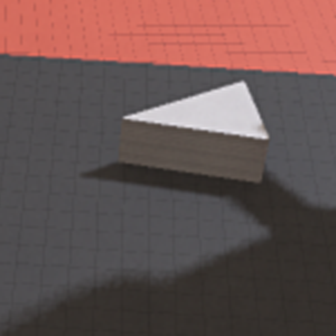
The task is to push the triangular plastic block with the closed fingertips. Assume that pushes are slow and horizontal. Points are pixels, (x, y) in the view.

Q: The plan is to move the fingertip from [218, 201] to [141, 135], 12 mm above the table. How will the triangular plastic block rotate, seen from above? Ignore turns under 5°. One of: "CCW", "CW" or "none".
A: CW
